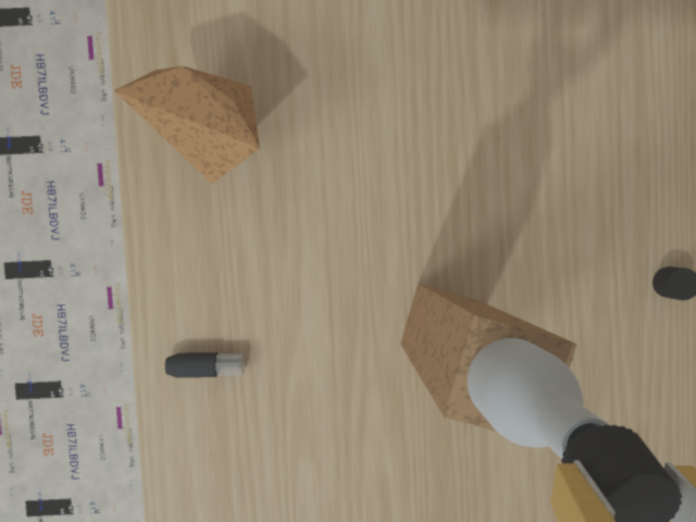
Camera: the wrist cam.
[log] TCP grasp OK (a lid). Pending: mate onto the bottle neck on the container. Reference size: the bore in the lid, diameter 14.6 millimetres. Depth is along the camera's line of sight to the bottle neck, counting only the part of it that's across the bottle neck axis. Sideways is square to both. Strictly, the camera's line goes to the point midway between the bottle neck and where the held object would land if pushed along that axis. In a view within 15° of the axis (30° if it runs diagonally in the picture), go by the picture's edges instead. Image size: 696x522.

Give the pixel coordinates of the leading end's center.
(602, 455)
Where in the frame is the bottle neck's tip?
(590, 446)
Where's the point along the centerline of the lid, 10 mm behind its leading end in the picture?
(624, 491)
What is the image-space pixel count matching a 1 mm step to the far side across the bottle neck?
4.0
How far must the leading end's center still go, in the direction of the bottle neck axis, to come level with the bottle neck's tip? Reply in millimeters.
5 mm
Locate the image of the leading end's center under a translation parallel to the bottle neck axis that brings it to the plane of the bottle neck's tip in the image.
(590, 446)
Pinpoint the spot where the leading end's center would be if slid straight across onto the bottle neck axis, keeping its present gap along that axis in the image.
(601, 455)
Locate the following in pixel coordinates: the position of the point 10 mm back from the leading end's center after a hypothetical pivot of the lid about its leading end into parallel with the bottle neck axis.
(627, 477)
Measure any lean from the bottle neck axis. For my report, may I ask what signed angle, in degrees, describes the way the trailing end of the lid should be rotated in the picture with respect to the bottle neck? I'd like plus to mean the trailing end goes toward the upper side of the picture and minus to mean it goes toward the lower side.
+16°
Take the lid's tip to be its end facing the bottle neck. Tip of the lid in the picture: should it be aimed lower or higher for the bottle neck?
lower
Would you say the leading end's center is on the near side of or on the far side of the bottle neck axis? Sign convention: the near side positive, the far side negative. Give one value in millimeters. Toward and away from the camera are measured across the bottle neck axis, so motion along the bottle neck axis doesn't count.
0
